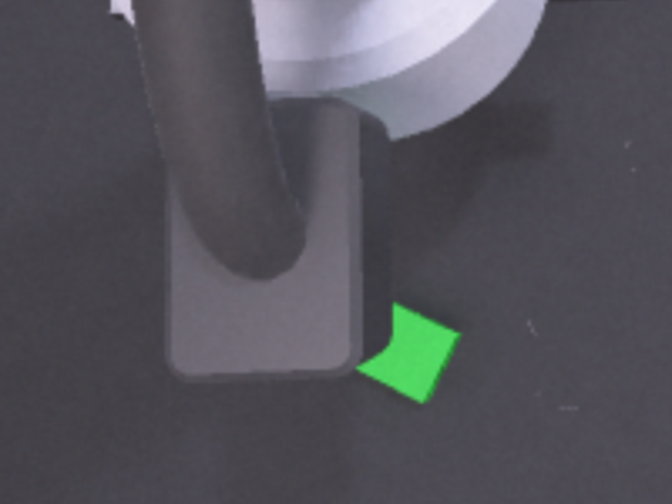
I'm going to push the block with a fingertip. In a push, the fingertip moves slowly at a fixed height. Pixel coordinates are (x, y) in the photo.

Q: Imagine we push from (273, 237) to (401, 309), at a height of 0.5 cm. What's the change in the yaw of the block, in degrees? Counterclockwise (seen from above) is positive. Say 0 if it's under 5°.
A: -53
